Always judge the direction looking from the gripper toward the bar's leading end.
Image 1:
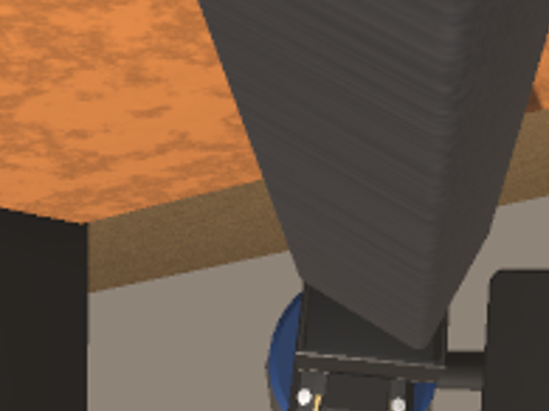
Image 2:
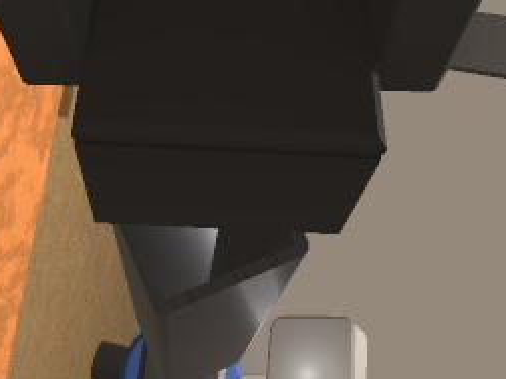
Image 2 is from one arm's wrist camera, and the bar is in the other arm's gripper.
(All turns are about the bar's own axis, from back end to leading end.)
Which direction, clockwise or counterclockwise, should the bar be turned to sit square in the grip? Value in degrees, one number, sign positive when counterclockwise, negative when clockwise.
31
